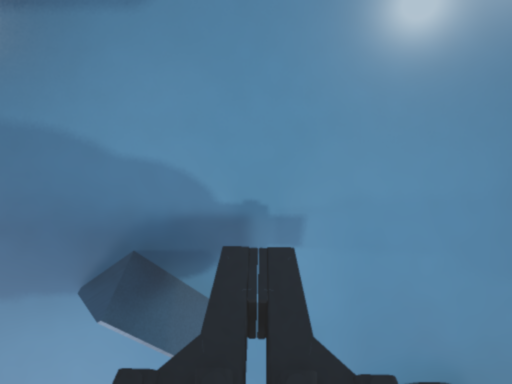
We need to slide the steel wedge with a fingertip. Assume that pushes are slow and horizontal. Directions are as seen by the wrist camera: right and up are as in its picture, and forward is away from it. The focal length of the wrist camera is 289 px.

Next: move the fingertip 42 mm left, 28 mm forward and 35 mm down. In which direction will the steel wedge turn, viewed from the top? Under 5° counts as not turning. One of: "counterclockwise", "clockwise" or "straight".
clockwise
